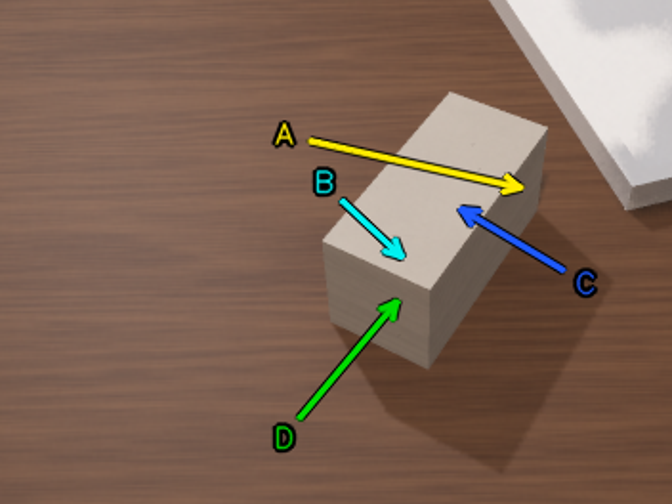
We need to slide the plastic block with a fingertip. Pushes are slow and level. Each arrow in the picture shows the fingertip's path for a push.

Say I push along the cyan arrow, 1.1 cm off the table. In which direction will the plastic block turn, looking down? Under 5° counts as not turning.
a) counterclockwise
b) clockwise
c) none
a
